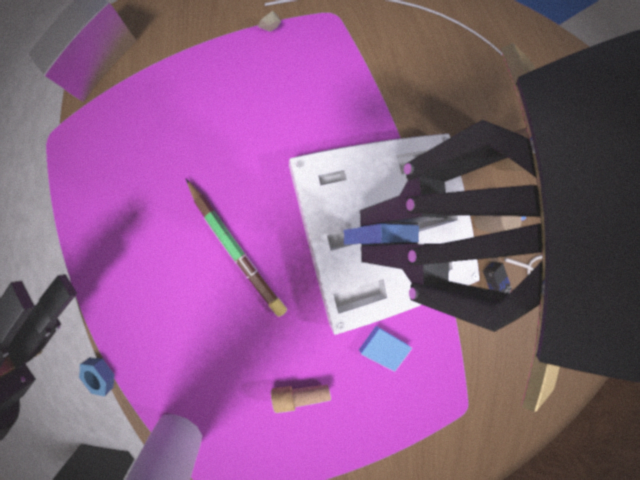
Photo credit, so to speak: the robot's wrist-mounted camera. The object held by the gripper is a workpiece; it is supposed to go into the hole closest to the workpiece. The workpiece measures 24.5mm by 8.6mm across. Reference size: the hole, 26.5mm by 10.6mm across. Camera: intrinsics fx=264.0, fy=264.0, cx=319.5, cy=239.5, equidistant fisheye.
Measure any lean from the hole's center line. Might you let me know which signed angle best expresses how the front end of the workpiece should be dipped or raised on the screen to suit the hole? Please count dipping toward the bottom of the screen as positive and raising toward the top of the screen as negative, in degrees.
-5.6°

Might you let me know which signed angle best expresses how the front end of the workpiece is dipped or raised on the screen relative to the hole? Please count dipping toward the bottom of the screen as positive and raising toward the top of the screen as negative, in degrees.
+5.6°

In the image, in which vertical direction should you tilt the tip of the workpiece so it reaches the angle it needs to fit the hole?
Up

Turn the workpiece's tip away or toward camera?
away

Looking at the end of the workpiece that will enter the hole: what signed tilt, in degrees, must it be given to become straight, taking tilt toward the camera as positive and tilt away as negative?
-14.2°

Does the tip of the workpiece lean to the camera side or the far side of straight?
It leans to the camera side, by 14.2°.

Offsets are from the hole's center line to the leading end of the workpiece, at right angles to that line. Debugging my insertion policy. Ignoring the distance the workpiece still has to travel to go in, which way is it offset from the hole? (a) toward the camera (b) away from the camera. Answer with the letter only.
b

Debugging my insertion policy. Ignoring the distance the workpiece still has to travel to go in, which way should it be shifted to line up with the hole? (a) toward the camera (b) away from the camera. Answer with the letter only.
a

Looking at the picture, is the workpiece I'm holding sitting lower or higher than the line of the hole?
higher

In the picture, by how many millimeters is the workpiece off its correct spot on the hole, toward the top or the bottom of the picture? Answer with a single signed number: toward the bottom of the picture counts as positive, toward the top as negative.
-1.6 mm

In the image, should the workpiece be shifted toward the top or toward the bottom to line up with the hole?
Toward the bottom

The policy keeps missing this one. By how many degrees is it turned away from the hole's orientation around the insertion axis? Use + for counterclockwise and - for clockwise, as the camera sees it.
-14.2°

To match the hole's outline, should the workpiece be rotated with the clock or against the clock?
against
